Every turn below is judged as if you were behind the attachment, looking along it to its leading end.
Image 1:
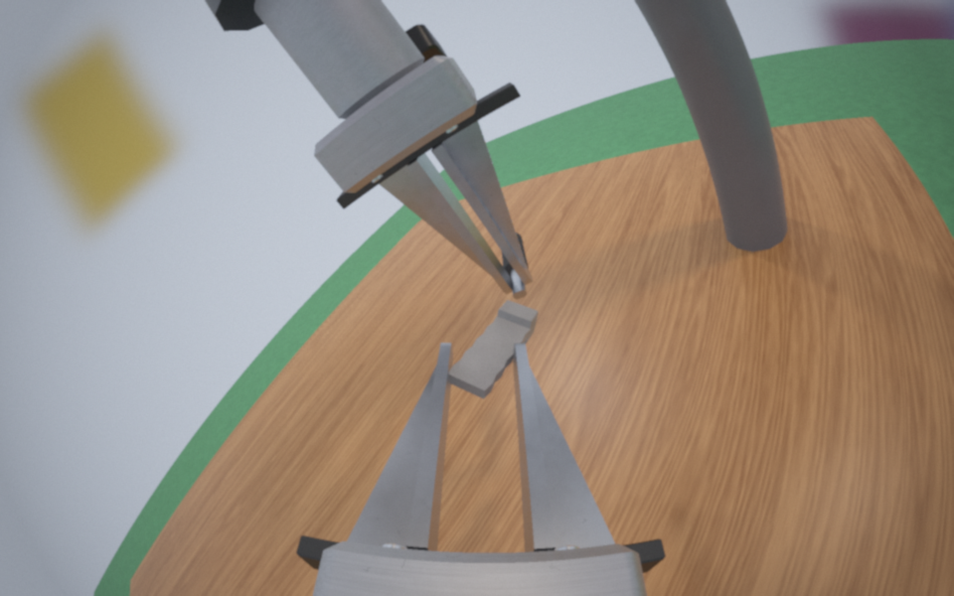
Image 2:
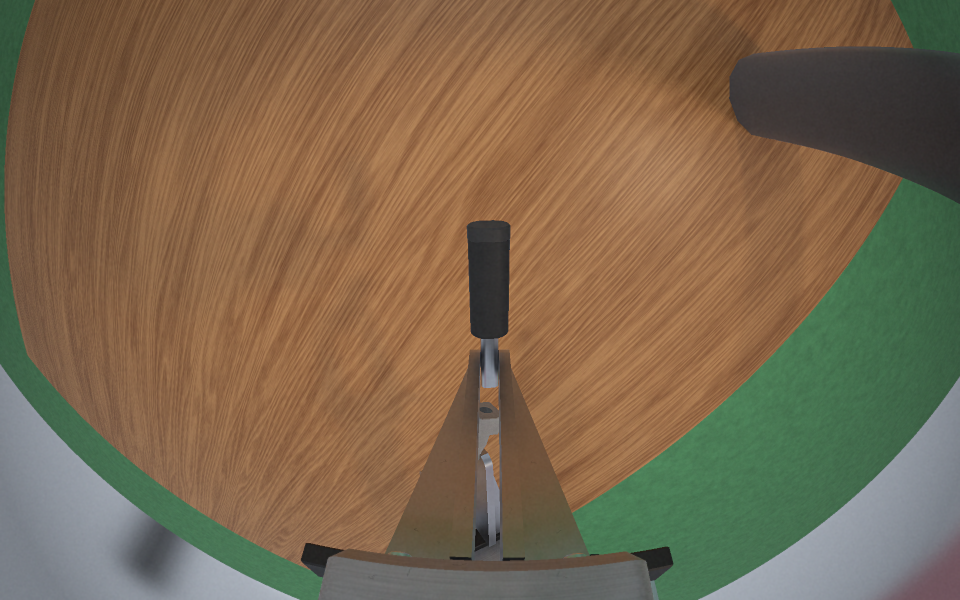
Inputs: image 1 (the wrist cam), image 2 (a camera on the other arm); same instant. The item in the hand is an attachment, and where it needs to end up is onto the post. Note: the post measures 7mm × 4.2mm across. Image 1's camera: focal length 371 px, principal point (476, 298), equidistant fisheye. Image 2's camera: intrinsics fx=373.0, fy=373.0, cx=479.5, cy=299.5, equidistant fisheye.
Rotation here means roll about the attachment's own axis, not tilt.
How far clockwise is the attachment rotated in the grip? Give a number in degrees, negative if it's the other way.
6
